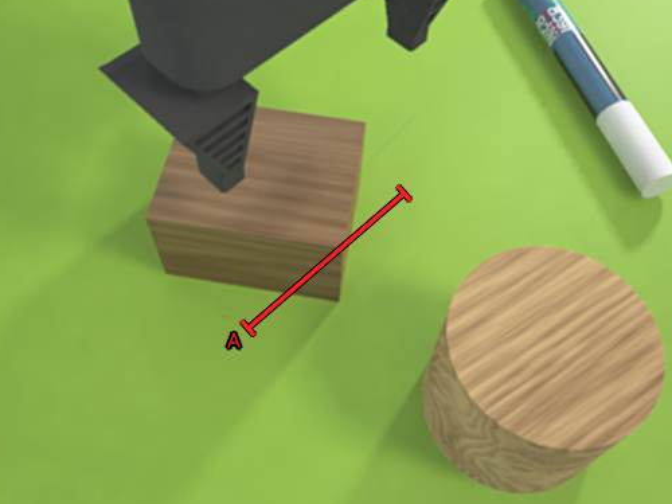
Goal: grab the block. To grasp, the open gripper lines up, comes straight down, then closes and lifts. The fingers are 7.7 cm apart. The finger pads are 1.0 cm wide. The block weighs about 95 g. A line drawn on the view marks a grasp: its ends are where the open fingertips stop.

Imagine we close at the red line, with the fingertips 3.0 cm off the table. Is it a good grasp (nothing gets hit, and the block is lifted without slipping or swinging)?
No.
